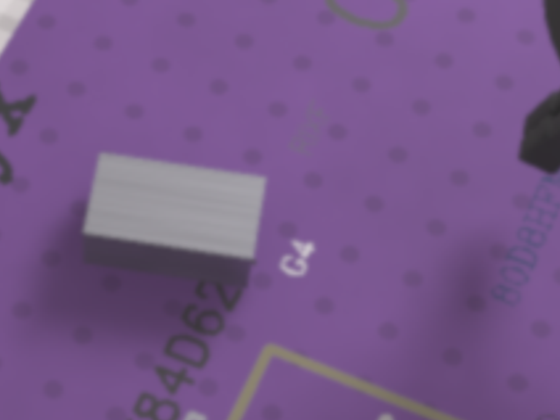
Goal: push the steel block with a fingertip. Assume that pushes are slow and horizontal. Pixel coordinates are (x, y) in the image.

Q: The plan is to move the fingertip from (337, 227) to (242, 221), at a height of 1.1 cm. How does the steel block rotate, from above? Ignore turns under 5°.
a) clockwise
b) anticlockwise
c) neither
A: c
